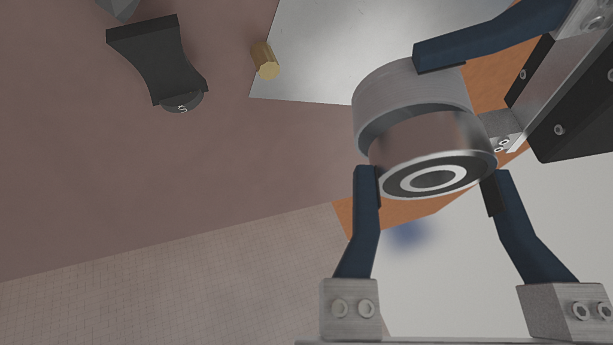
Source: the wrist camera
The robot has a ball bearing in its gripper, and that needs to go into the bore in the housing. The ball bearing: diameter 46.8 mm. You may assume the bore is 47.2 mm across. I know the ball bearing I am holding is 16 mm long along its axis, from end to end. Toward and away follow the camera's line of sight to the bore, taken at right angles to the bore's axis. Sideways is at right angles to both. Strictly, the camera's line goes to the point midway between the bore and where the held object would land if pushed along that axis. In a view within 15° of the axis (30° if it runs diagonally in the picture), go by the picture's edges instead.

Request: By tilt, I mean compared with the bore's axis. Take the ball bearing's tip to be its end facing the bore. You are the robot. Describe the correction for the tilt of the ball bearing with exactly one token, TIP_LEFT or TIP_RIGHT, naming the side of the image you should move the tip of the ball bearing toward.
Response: TIP_RIGHT
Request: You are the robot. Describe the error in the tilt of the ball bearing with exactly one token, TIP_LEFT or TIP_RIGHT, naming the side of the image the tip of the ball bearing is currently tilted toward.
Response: TIP_LEFT
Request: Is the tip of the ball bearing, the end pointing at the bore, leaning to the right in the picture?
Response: No
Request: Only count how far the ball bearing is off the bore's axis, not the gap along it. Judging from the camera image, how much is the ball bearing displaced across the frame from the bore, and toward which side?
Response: 3.7 mm toward the right
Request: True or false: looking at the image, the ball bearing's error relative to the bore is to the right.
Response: True
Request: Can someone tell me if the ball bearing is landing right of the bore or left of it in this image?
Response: It's landing right of it.
